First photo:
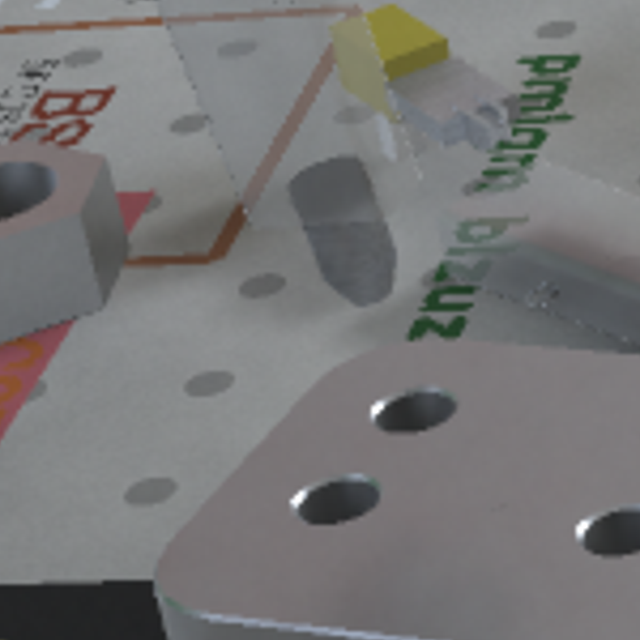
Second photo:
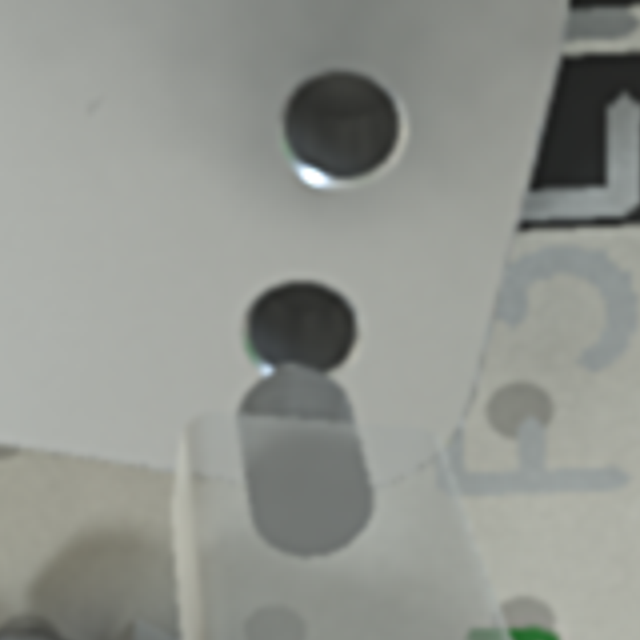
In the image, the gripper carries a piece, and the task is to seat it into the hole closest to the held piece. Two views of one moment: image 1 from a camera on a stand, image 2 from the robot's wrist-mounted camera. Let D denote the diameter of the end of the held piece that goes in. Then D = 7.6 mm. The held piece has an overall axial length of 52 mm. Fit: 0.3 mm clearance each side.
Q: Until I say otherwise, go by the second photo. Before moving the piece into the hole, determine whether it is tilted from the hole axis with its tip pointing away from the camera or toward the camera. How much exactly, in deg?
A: away, 1.2 degrees
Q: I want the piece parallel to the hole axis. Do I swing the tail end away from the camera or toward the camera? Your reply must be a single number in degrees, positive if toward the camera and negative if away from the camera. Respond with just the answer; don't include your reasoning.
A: -1.2
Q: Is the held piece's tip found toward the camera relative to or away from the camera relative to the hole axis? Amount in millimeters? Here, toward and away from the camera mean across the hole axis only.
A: toward, 5.0 mm
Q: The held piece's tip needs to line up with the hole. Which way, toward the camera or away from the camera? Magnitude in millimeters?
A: away, 5.0 mm
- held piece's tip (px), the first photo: [371, 295]
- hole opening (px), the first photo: [414, 409]
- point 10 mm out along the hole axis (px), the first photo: [395, 324]
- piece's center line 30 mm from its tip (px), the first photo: [266, 23]
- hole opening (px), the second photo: [302, 333]
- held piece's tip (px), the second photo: [288, 392]
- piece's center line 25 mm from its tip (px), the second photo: [336, 619]
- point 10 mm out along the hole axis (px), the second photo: [297, 406]
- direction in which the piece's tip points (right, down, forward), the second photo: [-0.13, -0.55, 0.83]
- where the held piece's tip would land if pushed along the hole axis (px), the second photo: [297, 273]
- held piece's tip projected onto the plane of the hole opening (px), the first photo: [402, 436]
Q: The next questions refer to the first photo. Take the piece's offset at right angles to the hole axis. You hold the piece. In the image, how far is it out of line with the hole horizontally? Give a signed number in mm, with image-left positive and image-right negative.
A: +1.7 mm
